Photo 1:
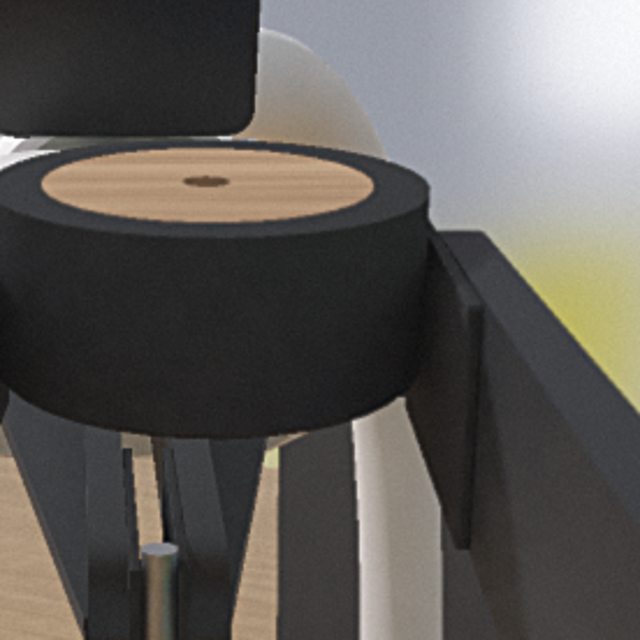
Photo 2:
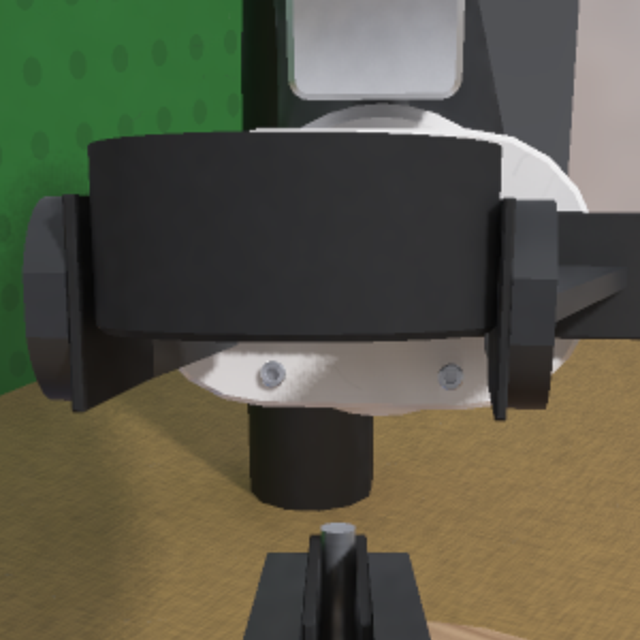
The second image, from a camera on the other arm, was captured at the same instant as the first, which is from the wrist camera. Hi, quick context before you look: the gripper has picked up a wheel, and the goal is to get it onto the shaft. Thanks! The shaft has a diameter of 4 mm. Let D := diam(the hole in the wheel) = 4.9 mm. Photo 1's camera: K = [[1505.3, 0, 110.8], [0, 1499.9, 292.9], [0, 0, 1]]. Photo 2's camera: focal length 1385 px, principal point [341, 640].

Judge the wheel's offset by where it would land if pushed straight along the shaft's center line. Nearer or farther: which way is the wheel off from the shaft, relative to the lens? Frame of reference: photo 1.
Nearer
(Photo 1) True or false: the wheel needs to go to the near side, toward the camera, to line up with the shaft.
False
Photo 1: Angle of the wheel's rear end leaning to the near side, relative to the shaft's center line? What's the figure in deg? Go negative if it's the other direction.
6
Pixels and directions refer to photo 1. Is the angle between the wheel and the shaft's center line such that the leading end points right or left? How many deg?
0°
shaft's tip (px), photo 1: [159, 548]
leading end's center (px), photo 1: [204, 361]
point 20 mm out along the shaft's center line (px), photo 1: [159, 368]
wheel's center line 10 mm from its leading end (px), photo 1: [205, 268]
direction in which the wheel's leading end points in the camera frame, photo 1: [0.01, 0.96, 0.29]
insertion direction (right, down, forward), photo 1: [0.01, 0.98, 0.19]
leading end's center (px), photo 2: [297, 330]
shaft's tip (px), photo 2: [338, 527]
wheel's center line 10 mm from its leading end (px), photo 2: [296, 235]
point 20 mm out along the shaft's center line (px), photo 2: [337, 350]
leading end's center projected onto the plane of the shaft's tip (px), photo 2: [299, 518]
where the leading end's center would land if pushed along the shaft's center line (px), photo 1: [203, 559]
